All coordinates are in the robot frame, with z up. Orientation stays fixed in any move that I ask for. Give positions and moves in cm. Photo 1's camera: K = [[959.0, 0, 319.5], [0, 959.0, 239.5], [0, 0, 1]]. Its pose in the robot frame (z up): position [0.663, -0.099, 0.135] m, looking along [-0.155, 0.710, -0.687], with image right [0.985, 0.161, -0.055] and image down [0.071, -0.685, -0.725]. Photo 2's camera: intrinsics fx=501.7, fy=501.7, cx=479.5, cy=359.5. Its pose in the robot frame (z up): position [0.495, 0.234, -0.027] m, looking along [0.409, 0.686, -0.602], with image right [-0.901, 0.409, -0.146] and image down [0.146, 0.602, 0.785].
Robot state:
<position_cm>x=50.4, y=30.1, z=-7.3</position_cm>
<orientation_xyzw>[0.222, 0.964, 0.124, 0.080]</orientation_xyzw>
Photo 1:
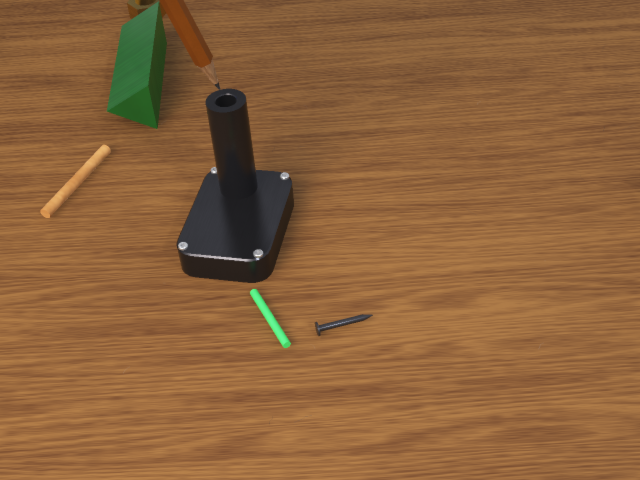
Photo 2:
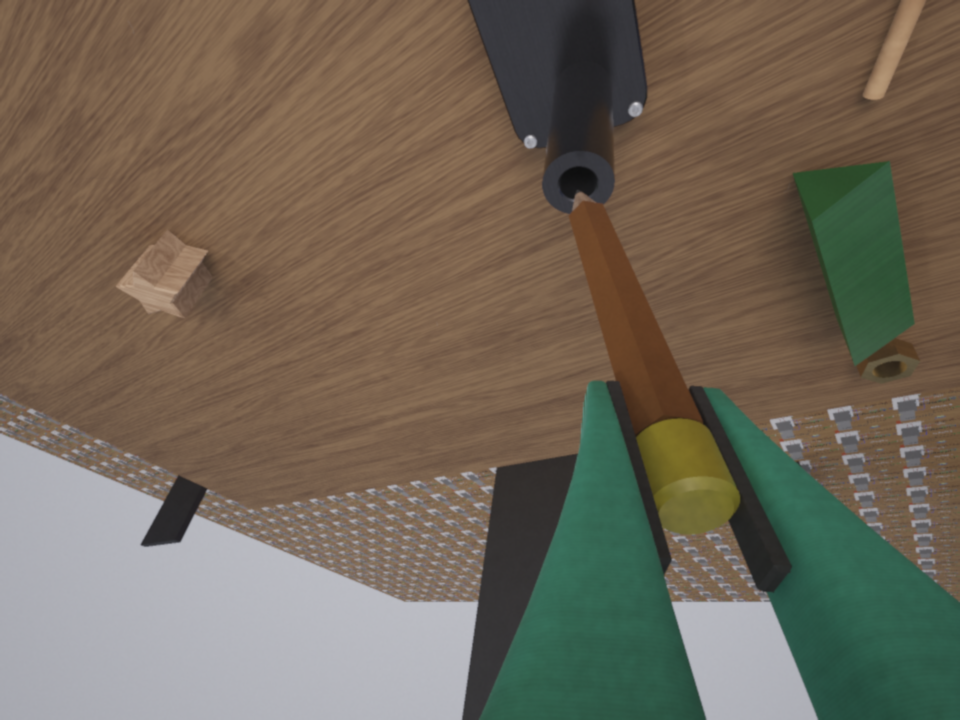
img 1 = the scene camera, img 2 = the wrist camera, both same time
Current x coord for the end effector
50.4 cm
